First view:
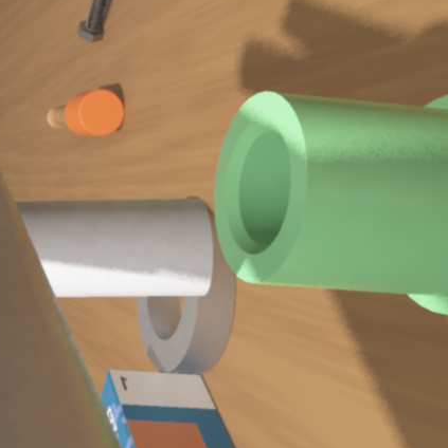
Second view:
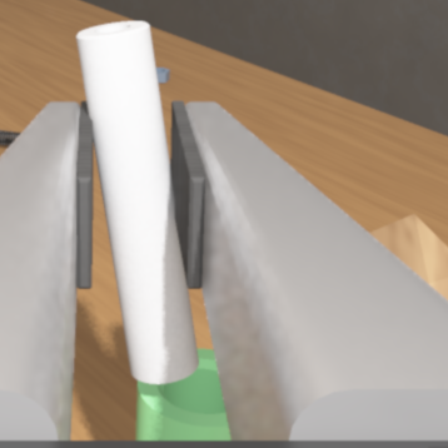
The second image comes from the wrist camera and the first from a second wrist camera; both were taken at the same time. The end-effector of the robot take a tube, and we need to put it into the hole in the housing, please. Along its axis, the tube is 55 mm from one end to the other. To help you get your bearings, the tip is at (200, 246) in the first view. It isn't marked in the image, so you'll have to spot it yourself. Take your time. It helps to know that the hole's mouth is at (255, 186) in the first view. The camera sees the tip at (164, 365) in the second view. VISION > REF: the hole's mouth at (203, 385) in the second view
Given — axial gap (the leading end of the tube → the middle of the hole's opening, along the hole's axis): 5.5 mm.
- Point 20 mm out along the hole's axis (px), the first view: (83, 172)
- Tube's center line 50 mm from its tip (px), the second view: (117, 62)
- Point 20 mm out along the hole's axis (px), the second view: (209, 275)
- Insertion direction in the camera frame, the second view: [-0.02, 0.96, 0.29]
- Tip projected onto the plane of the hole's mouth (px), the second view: (163, 395)
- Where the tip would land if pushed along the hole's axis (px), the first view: (246, 250)
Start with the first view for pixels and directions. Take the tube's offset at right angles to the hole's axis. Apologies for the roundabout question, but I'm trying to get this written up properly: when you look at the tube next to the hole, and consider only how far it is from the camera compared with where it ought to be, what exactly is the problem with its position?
It's too far from the camera
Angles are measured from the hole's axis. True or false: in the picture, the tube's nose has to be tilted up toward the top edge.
False
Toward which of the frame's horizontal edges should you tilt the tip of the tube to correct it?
Toward the bottom edge
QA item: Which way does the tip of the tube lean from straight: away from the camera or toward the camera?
The tip leans 10° toward the camera.
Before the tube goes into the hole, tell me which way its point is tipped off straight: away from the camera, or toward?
Toward
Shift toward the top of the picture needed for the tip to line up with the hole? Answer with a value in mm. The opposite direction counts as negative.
7
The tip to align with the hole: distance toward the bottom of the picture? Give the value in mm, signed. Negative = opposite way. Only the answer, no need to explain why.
-7
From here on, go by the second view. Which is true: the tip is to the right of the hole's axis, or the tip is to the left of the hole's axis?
Left
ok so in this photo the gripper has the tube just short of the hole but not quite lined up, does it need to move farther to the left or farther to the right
farther to the right
